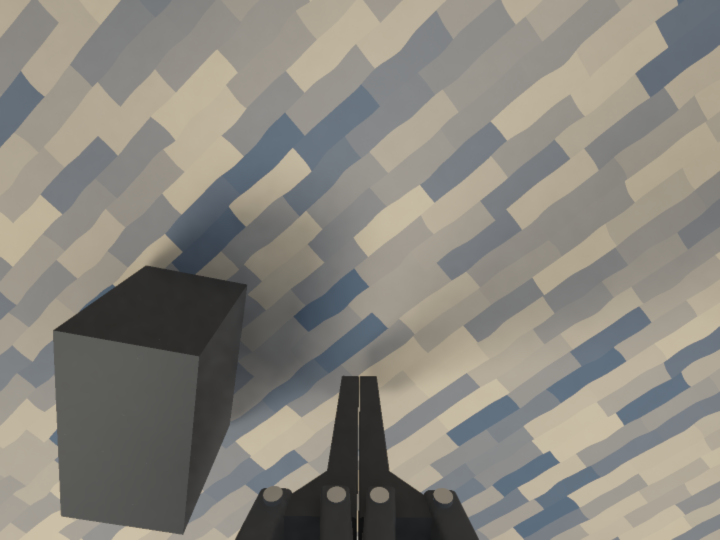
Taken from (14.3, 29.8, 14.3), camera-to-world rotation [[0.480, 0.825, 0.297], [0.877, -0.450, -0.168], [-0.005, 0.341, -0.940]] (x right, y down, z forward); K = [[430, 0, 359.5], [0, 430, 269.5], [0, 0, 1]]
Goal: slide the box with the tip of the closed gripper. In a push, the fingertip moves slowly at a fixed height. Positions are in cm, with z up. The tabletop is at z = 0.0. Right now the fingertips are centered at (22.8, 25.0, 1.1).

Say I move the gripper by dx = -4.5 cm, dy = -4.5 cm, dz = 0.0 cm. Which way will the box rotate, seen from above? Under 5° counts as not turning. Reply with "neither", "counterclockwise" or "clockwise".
counterclockwise

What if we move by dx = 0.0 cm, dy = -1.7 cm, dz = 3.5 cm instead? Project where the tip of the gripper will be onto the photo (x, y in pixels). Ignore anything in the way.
(308, 497)

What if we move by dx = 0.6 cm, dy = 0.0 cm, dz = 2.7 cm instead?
(368, 468)

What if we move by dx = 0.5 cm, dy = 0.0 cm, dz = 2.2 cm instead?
(365, 454)

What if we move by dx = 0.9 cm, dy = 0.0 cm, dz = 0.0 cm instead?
(371, 417)

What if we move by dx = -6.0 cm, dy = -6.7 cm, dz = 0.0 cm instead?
(107, 348)

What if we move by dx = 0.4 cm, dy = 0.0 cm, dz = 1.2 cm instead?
(364, 429)
